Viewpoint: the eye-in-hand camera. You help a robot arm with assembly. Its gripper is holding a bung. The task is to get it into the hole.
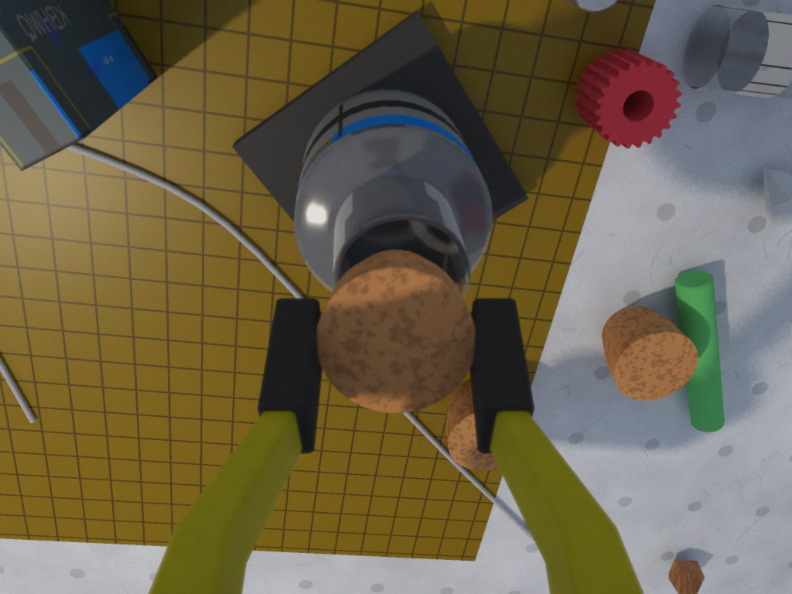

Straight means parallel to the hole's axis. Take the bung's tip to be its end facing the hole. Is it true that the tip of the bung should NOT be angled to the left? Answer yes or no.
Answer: no
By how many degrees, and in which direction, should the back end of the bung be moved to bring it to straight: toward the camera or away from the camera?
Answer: 10°, away from the camera
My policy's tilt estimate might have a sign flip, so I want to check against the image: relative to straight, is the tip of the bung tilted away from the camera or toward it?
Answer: The tip is tilted away from the camera.
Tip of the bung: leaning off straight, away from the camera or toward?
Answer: Away
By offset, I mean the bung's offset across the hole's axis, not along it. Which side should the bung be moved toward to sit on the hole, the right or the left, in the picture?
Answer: right
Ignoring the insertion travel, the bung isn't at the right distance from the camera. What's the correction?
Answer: Bring it closer to the camera.
